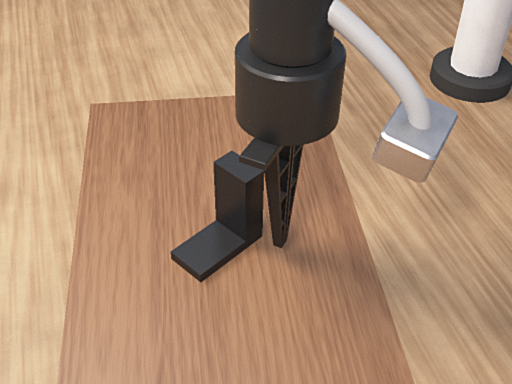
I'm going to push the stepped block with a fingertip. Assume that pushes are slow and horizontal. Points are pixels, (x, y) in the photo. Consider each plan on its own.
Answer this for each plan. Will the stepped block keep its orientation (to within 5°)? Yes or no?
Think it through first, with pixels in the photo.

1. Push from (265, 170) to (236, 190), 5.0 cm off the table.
Center of mass: (231, 212)
The line of the push goes through the center of mass.
That leaves almost no lever to turn it.
Answer: Yes

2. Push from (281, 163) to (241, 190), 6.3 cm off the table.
Center of mass: (231, 212)
Looking along the push, its line passes 1.4 cm left of the center of mass.
Pushing on the left turns it clockwise.
Answer: No

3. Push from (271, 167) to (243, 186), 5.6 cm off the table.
Center of mass: (231, 212)
Looking along the push, its line passes 0.6 cm left of the center of mass.
Pushing on the left turns it clockwise.
Answer: No
